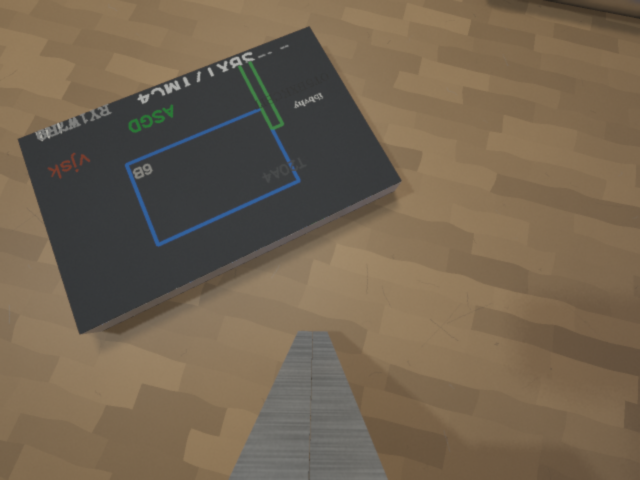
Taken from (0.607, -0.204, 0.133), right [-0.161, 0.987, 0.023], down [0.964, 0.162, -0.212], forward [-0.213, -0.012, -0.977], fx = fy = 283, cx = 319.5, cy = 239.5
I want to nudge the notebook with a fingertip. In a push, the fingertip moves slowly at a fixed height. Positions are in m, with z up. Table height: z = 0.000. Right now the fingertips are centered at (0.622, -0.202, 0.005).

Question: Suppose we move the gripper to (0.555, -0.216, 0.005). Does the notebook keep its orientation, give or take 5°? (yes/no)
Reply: no
